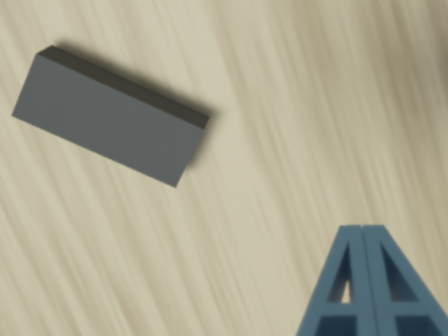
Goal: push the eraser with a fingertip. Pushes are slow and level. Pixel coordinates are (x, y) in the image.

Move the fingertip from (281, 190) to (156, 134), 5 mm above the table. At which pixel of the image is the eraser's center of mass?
(113, 116)

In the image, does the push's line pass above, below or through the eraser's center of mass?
Through it

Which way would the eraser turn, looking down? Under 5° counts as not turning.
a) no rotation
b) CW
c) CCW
a
